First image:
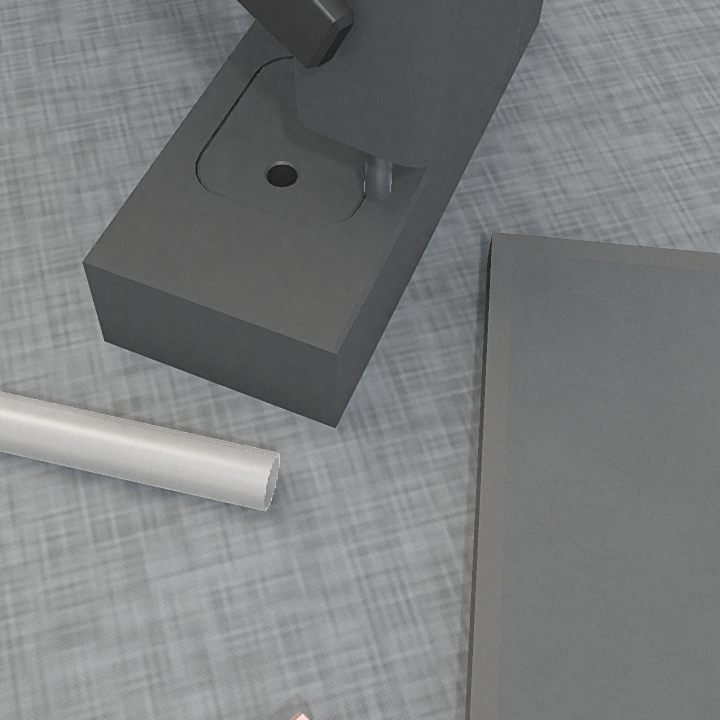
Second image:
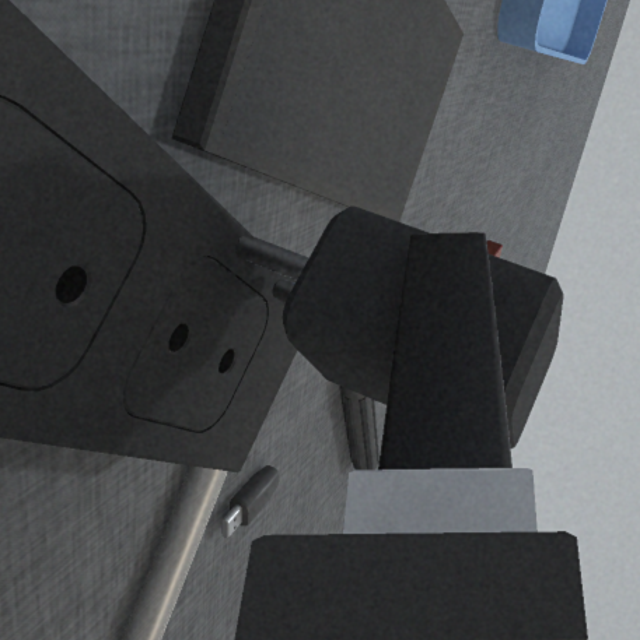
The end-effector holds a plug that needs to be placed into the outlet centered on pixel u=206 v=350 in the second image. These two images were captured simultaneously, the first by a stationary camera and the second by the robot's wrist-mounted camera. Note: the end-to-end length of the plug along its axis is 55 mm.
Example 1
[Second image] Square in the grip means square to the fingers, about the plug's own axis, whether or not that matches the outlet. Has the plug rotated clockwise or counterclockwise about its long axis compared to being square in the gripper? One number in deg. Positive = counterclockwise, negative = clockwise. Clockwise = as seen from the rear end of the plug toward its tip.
17
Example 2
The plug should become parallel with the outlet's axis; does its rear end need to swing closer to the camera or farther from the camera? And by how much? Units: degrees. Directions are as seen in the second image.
Farther, 1°
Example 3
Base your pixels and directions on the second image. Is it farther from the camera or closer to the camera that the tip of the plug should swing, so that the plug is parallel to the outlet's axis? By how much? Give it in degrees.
Closer, 1°
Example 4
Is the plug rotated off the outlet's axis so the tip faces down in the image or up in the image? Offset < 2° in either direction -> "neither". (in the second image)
neither
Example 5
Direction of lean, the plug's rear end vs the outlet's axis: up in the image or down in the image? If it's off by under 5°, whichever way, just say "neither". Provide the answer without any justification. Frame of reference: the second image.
neither
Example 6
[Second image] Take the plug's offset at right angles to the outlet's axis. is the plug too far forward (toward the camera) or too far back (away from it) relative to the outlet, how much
too far back, 1.6 mm
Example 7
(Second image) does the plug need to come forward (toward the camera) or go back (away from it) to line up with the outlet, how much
forward, 1.6 mm
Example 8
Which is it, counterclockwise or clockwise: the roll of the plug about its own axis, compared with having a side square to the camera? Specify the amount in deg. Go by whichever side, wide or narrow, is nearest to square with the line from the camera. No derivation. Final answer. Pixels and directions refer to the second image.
Clockwise, 15°
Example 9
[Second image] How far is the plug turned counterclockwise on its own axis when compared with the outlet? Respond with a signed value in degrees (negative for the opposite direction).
-5
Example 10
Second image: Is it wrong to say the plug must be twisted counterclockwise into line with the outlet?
No
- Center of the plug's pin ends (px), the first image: [403, 156]
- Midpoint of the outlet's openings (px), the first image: [305, 136]
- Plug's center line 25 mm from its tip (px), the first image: [411, 37]
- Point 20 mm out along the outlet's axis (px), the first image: [303, 46]
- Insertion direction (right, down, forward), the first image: [-0.03, 0.56, 0.83]
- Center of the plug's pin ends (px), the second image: [260, 268]
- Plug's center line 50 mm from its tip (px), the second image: [510, 365]
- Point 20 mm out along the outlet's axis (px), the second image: [301, 390]
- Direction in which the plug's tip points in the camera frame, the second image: [-0.91, -0.35, 0.22]
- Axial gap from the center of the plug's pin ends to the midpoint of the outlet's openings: 2.6 mm
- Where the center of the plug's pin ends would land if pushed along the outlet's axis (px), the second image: [248, 263]
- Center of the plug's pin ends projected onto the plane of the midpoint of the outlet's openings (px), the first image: [402, 166]
